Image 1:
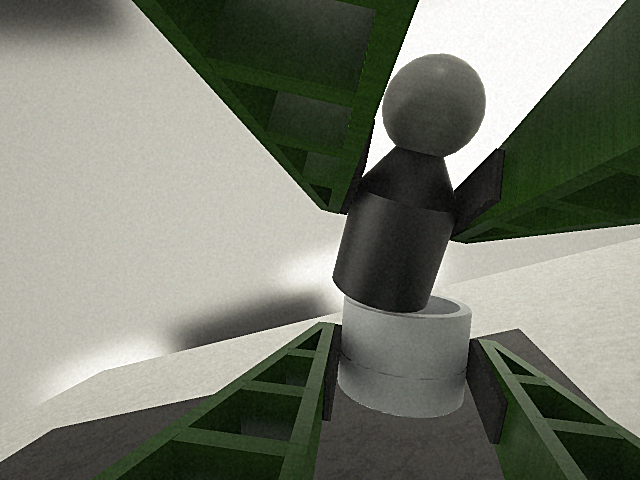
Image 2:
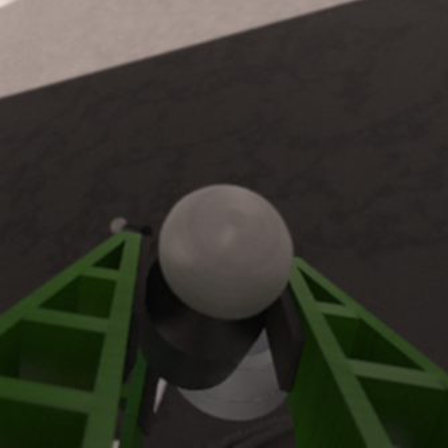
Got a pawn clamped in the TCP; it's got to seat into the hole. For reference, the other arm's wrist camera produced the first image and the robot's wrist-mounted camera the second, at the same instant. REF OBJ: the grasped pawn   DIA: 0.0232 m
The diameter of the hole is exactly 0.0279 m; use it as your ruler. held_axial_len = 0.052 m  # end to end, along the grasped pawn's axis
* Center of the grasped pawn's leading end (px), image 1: (378, 289)
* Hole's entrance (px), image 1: (406, 300)
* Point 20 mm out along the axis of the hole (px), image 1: (412, 227)
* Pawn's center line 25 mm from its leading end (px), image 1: (408, 187)
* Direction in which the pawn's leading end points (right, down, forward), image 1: [-0.22, 0.93, 0.30]
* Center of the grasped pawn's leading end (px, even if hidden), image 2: (189, 334)
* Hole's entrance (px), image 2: (231, 302)
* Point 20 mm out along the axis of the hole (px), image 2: (234, 248)
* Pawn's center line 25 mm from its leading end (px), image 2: (207, 291)
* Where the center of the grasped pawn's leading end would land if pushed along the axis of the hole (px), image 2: (190, 346)
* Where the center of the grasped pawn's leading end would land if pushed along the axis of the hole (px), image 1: (377, 309)
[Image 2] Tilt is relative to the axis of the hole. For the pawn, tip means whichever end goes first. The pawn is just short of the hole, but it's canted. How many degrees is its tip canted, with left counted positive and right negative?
+9°
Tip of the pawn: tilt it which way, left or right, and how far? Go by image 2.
9° to the right
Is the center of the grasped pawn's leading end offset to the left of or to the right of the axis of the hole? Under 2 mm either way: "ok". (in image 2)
Left
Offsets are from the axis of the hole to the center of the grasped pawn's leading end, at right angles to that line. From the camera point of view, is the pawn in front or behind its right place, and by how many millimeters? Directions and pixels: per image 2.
In front, 12 mm
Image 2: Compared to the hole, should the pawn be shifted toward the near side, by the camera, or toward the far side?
Toward the far side, 12 mm.
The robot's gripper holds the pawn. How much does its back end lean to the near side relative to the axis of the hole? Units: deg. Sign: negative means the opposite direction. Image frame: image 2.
13
